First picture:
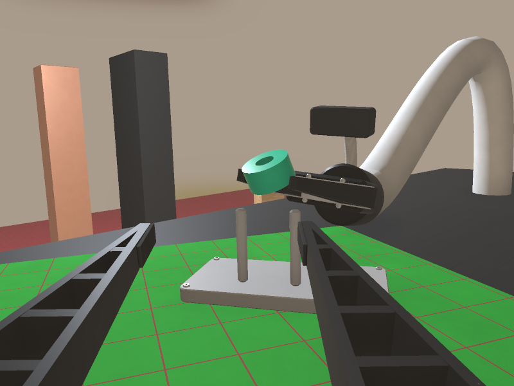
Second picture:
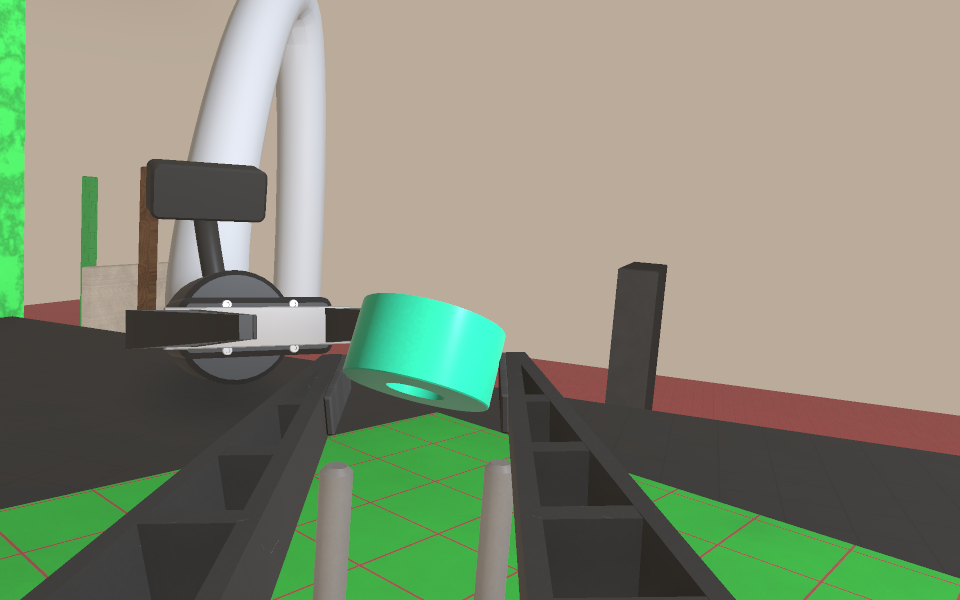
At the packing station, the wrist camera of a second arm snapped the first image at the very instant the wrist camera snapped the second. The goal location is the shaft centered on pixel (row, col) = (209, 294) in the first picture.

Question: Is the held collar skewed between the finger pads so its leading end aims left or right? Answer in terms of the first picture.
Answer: Right
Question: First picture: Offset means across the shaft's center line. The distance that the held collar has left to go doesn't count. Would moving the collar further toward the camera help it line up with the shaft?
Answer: Yes
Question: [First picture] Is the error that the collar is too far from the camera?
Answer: Yes
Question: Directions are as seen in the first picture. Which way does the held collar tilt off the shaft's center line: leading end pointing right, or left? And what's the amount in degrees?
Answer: 19° right
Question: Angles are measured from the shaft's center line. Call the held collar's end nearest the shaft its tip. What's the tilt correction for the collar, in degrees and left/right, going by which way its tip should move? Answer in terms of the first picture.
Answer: 19° left
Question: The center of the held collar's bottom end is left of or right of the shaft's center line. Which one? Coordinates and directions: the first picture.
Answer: Left
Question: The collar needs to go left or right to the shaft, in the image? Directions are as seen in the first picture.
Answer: Right
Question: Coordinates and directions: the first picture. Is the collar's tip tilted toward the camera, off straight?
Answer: No.
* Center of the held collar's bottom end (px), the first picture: [273, 182]
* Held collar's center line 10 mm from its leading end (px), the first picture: [268, 170]
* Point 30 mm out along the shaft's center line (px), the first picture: [294, 167]
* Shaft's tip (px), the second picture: [336, 465]
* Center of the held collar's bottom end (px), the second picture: [415, 391]
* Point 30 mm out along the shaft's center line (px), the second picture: [344, 337]
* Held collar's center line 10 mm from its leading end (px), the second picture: [426, 350]
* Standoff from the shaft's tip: 18.7 mm
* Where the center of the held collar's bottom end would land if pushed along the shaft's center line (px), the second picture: [409, 470]
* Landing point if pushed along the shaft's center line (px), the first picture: [273, 208]
